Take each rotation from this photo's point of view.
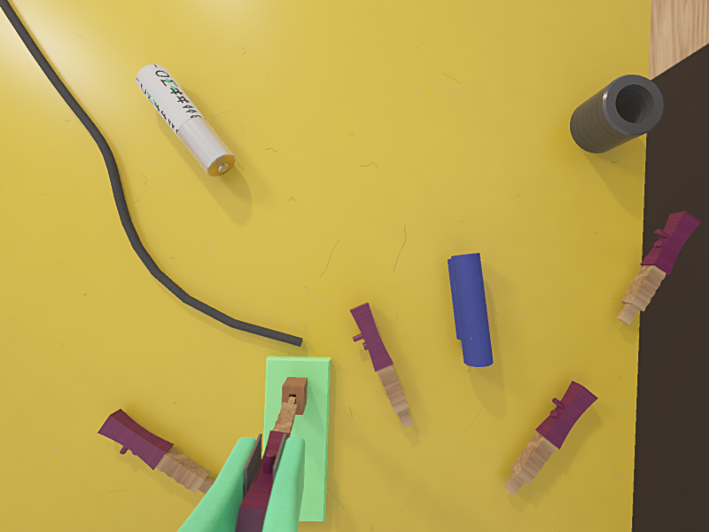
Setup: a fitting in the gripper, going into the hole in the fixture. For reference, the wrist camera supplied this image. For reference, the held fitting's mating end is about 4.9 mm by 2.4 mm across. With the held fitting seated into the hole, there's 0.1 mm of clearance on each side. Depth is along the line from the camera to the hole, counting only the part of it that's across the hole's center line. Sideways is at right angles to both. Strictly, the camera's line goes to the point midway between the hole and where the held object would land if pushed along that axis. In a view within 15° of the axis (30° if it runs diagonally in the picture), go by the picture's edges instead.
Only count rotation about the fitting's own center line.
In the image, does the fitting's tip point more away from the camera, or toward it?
away
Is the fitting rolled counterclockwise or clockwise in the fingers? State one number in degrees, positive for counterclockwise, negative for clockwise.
-9
